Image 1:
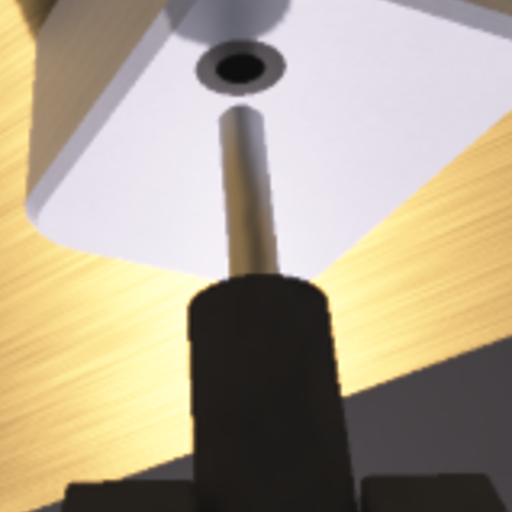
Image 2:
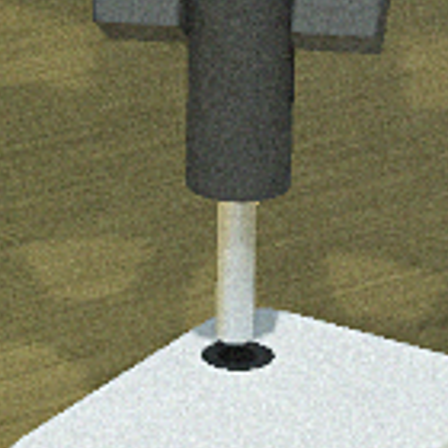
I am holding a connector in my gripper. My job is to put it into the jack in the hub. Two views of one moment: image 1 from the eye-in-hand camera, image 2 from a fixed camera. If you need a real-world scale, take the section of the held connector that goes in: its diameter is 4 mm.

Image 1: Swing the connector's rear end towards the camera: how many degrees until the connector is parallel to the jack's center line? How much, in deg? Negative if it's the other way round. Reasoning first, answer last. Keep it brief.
If it were straight, the connector would be seen about 55° from end-on
It's seen about 55° from end-on
Its rear end leans 55 - 55 = 0°
Answer: 0
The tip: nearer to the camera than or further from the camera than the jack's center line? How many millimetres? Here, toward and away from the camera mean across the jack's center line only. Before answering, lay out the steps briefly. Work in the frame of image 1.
Image 1: tip at x=240, y=114, jack at x=240, y=68
Image 2: tip at x=234, y=340, jack at x=237, y=355
Let g be the gap along the axis, d the offset away from image 1's camera, and s the offset to the right in image 1
s ≈ -0.4 mm
In image 1 it looks 4.0 mm out along the axis: 0.79 g + 0.61 d = 4.0
In image 2 it looks 1.6 mm out along the axis: 0.91 g - 0.42 d = 1.6
Solving: g = 3.0 mm, d = 2.7 mm
Answer: 2.7 mm further
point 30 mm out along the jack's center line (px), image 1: x=272, y=413
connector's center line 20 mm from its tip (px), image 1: x=259, y=333
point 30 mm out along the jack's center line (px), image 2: x=244, y=92
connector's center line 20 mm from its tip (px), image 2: x=238, y=164
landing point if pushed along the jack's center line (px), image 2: x=233, y=365
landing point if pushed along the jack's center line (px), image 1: x=237, y=86
